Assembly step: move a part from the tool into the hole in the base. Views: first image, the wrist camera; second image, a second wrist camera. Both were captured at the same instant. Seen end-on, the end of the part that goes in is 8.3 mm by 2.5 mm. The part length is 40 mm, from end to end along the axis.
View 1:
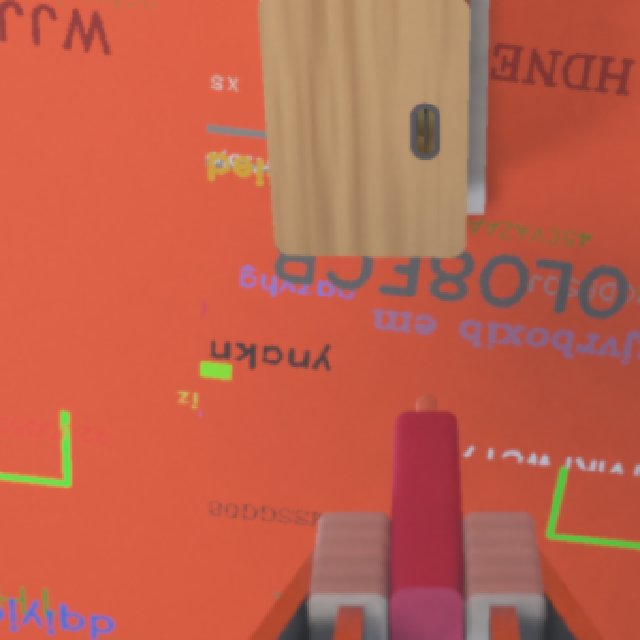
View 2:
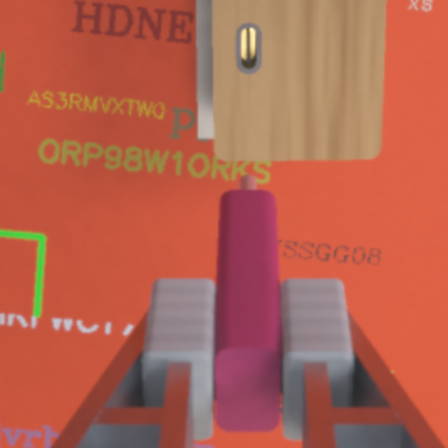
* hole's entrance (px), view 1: (425, 131)
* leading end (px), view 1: (426, 423)
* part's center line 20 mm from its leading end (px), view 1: (426, 516)
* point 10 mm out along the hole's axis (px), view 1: (423, 155)
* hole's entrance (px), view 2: (248, 48)
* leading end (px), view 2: (247, 200)
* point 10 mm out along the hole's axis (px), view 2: (250, 61)
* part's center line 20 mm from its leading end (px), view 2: (247, 283)
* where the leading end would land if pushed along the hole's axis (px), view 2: (235, 43)
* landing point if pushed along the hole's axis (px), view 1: (441, 138)
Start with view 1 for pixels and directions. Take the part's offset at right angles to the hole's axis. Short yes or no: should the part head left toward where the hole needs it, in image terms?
Yes
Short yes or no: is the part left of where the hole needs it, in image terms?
No
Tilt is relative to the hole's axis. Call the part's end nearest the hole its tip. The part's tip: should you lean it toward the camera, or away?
toward
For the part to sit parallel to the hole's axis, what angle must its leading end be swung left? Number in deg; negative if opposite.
-1
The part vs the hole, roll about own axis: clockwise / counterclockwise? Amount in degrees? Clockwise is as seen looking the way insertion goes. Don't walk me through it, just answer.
0°
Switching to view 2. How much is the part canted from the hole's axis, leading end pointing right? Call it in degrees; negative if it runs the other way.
+2
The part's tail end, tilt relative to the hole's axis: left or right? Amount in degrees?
2° left
